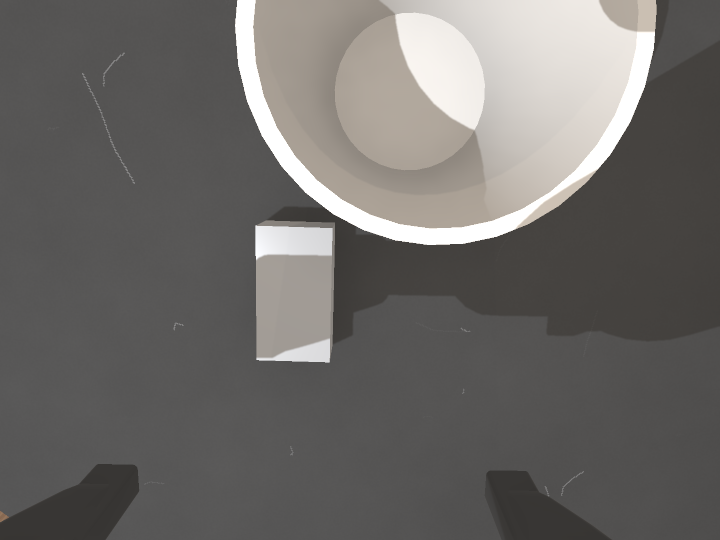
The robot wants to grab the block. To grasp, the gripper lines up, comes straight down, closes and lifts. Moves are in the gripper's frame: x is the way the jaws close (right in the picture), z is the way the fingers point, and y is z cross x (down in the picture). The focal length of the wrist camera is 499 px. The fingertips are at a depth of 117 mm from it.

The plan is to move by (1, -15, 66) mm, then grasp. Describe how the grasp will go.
It's held firmly, and lifts cleanly.
